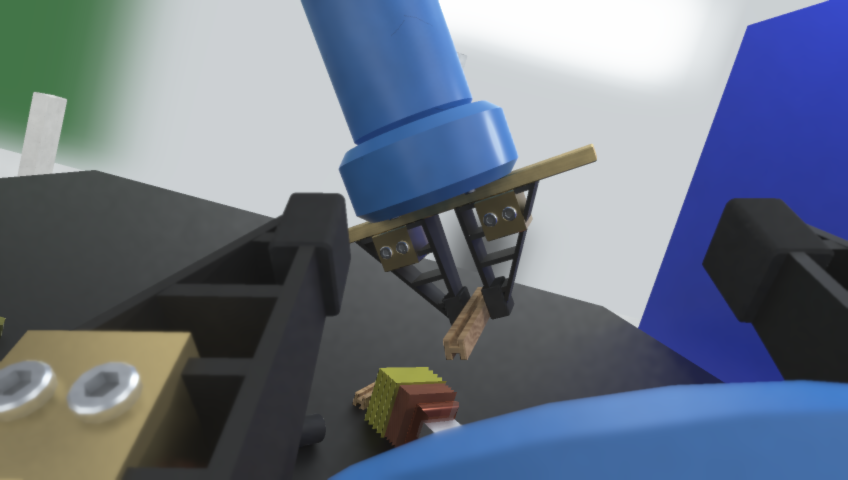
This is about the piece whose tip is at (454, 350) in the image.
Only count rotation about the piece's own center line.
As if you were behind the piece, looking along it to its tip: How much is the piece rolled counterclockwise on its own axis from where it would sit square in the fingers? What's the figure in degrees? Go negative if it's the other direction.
12
